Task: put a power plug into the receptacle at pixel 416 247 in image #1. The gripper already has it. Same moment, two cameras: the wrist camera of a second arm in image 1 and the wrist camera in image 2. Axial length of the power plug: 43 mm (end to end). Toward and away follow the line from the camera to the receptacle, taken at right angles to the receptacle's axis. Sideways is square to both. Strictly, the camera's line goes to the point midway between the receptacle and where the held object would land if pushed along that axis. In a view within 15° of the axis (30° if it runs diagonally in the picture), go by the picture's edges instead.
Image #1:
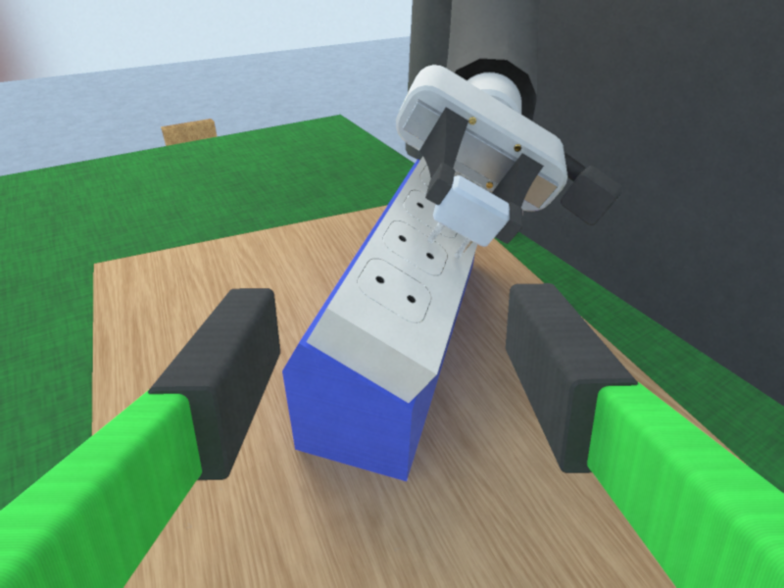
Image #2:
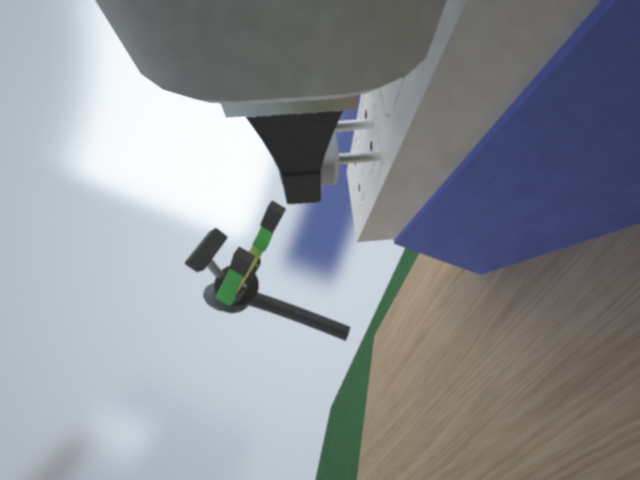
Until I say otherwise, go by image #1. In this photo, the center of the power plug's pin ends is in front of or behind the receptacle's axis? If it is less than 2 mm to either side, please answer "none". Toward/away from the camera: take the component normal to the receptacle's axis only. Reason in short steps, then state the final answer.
Image #1: tip at [443, 248], receptacle at [416, 247]
Image #2: tip at [375, 139], receptacle at [368, 130]
Let g be the gap along the axis, d the offset away from image #1's camera, and s the offset to the right in image #1
s ≈ 13.3 mm
In image #1 it looks 8.7 mm out along the axis: 0.82 g + 0.57 d - 0.02 s = 8.7
In image #2 it looks -3.1 mm out along the axis: 0.97 g - 0.19 d - 0.12 s = -3.1
Solving: g = 1.2 mm, d = 14.0 mm
Answer: Behind
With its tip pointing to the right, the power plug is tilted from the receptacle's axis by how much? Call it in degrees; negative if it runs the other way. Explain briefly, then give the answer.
Tip at [443, 248]
30 mm back along its center line: [470, 212]
If it were straight, that would be at [470, 212]
The difference has a component of 0.0 px to the right
At about 1.79 px/mm, that's 0.0 / 1.79 = 0.0 mm
Its rear end leans asin(0.0 / 30) = 0° that way
Answer: 0
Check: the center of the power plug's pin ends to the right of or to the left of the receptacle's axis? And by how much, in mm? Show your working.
Tip at [443, 248], receptacle at [416, 247]
Gap along the axis ≈ 1.2 mm
Pushed straight in, it lands at [442, 249]
Its miss has a component of 22.5 px to the right
Scale that way ≈ 1.7 px/mm
Offset = 22.5 / 1.7 = 13.2 mm
Answer: Right, 13.2 mm
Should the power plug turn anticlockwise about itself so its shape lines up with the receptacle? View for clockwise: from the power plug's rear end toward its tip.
No
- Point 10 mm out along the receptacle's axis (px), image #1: [424, 235]
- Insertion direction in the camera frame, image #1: [-0.45, 0.62, 0.65]
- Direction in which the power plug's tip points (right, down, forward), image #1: [-0.45, 0.61, 0.65]
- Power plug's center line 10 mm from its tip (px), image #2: [353, 141]
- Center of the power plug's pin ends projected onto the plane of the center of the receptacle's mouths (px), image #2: [378, 139]
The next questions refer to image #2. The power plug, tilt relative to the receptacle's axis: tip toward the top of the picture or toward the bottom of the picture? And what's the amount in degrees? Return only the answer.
0°
